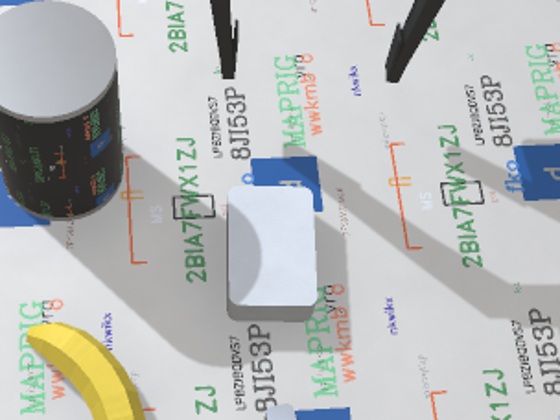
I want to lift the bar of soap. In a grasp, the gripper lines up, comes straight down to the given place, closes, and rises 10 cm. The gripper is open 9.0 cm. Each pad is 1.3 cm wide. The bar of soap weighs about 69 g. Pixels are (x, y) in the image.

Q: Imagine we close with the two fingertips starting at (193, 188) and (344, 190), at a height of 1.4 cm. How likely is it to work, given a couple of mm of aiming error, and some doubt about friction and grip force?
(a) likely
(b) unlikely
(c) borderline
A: c
